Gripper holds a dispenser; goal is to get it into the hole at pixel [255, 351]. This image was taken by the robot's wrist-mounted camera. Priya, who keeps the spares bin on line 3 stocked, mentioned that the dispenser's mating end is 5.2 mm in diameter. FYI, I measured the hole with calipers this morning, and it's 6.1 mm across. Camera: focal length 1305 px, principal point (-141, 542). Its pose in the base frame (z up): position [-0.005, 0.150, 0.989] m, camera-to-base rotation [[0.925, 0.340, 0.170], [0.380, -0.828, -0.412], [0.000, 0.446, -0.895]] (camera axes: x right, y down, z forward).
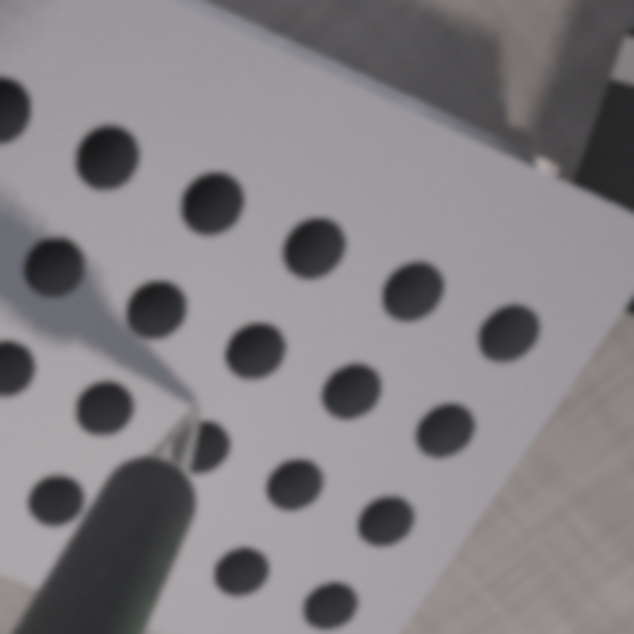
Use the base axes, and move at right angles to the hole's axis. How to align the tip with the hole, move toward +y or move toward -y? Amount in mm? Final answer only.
+y, 7.2 mm

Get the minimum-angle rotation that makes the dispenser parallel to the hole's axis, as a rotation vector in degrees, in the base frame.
[-7, 21, 0]

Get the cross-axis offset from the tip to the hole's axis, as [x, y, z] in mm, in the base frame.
[3.0, 7.2, 0.0]

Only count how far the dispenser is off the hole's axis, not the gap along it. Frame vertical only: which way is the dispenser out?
Toward the bottom

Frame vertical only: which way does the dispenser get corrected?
Toward the top

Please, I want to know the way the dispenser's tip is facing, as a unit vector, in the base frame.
[0.36, 0.12, -0.93]

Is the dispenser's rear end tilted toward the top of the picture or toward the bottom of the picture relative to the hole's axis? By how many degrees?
up, 1°

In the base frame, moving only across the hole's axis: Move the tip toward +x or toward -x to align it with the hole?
+x

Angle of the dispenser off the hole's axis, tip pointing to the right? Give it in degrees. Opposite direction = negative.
22

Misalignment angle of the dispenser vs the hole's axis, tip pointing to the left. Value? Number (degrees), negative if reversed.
-22
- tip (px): (196, 409)
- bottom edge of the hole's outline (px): (251, 380)
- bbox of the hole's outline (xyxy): [224, 321, 286, 380]
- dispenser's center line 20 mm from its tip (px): (159, 479)
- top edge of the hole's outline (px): (259, 321)
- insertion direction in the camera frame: [0.00, -0.45, 0.90]
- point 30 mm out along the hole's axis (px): (359, 472)
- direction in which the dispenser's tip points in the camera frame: [0.38, -0.39, 0.84]
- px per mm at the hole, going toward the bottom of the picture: 9.8
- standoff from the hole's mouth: 1.3 mm
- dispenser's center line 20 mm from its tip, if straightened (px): (250, 491)
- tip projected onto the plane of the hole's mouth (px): (193, 404)
